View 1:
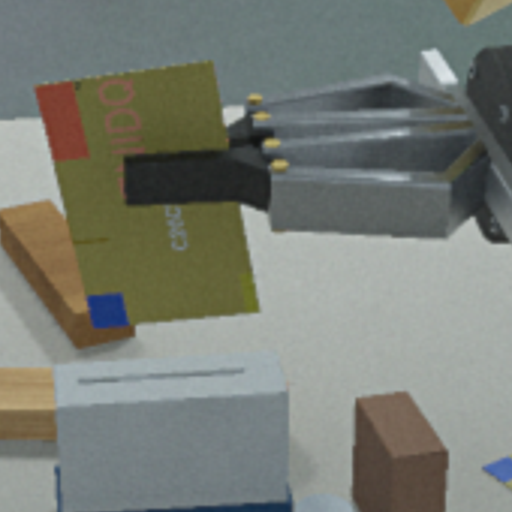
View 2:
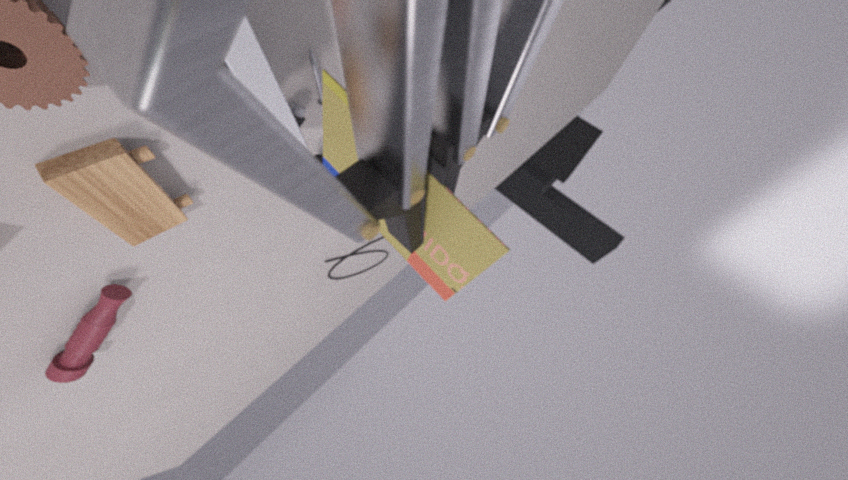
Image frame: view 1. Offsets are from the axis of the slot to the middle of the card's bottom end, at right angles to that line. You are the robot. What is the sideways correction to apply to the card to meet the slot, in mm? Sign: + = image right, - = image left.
-5.4 mm
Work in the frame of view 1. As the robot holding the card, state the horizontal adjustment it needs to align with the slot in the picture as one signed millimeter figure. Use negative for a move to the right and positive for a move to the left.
+5.4 mm
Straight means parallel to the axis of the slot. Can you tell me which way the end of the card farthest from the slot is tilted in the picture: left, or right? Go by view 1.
Left
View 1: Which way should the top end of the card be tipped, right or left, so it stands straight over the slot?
It should be tipped right.
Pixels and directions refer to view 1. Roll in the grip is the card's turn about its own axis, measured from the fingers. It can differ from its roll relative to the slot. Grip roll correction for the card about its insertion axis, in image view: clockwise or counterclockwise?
counterclockwise
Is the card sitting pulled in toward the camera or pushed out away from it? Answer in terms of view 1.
Pulled in toward the camera, 14.7 mm.
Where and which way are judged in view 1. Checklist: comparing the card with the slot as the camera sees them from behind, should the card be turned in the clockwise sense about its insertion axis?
No
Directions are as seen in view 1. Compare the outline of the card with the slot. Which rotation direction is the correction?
Counterclockwise
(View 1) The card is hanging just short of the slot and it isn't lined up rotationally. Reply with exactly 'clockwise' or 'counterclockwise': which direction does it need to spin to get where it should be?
counterclockwise
